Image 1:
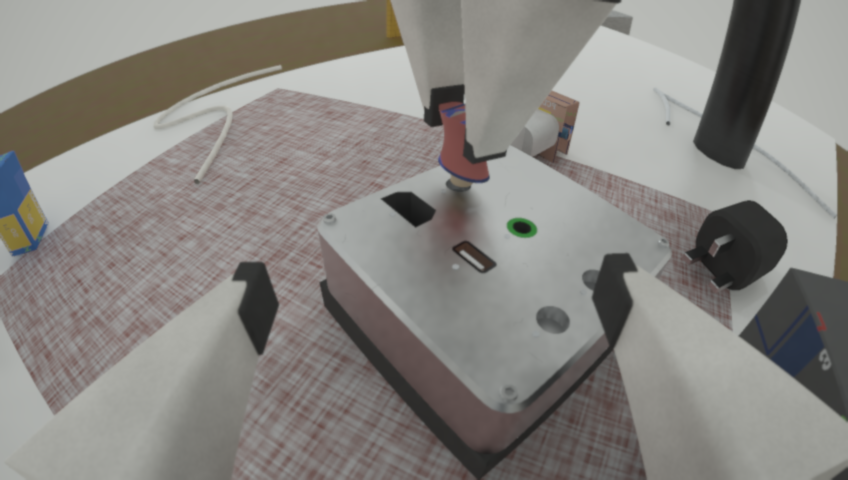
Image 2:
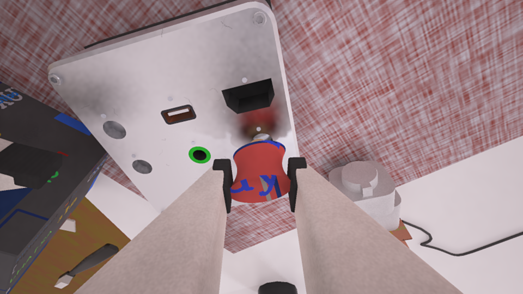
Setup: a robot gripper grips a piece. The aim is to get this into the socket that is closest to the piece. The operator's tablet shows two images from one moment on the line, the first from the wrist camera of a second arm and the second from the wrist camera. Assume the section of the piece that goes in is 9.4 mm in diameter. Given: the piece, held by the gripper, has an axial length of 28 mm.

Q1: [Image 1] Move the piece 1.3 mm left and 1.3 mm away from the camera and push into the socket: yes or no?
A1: No. Swing the piece's back end 2° right, pivoting on its tip. Then make that move, and push it straight in.
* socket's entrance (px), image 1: (458, 184)
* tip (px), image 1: (462, 180)
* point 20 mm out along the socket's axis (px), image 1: (463, 138)
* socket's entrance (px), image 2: (262, 142)
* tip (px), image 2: (258, 146)
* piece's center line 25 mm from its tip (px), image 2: (259, 184)
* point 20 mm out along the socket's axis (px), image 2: (263, 170)
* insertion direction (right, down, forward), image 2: [0.00, -0.61, 0.80]
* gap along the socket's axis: 3.0 mm
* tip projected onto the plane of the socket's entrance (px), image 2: (258, 143)
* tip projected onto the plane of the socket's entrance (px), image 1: (461, 186)
